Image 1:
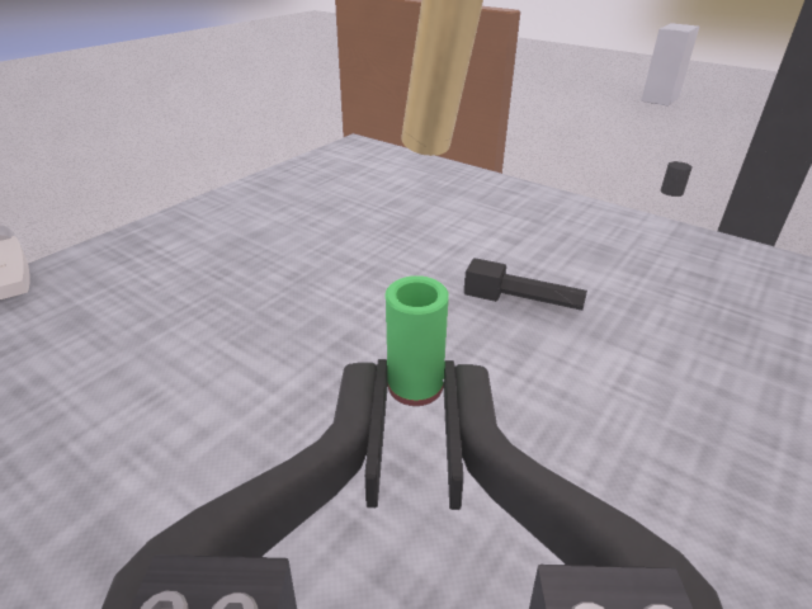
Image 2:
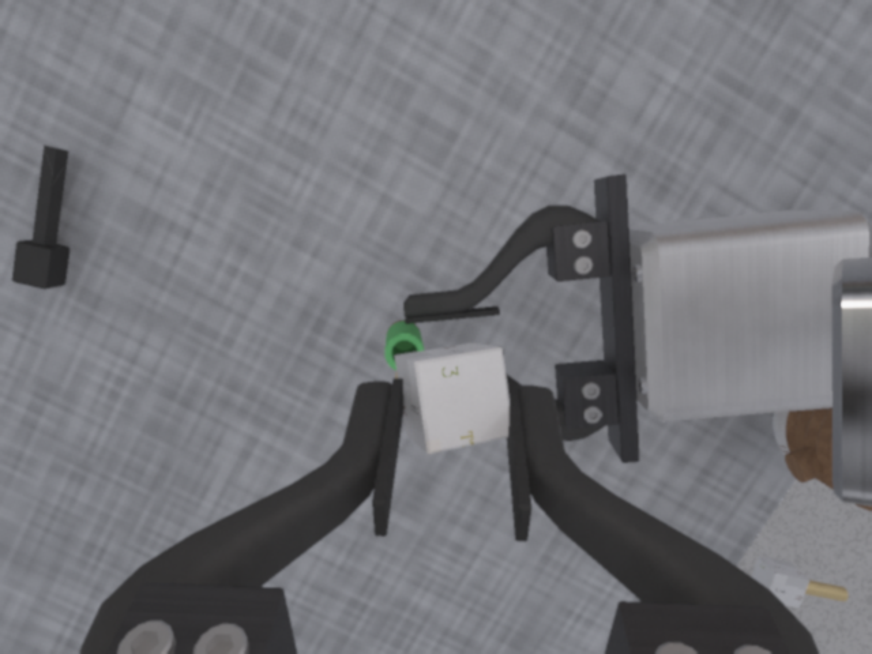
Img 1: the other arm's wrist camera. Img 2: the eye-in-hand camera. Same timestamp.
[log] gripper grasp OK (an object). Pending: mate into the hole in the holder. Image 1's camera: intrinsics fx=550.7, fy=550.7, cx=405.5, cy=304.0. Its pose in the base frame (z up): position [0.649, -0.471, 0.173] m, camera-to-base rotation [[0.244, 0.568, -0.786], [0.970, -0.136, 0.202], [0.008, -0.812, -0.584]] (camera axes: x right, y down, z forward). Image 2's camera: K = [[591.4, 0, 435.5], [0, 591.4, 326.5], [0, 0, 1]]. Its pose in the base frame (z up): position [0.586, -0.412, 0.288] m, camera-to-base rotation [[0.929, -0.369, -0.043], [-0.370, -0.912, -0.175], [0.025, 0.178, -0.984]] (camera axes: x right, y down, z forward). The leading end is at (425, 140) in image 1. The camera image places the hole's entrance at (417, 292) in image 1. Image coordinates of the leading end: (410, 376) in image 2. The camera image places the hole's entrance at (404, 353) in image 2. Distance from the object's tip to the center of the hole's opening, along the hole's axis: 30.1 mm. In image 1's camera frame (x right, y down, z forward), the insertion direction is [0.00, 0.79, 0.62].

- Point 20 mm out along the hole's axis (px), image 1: (418, 197)
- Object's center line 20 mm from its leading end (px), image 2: (429, 384)
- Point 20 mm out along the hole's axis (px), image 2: (405, 370)
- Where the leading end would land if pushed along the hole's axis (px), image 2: (407, 349)
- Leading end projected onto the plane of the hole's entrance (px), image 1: (422, 296)
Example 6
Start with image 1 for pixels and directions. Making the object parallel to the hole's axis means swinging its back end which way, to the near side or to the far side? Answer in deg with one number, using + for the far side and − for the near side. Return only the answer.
12
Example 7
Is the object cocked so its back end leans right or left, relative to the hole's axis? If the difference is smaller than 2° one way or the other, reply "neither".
Right
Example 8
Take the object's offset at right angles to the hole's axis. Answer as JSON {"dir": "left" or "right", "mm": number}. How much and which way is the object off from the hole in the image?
{"dir": "right", "mm": 1}
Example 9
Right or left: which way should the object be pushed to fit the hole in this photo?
It should be pushed to the left.
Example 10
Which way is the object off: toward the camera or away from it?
Toward the camera, 1 mm.
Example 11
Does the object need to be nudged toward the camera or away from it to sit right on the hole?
Away from it
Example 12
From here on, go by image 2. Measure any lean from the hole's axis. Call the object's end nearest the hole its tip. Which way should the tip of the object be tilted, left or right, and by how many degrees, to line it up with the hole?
Right, 11 degrees
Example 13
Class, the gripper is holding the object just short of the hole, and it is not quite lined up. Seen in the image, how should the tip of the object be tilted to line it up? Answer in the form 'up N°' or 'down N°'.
up 9°
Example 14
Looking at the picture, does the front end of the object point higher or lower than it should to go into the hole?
lower
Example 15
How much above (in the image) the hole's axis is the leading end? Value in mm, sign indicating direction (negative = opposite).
1
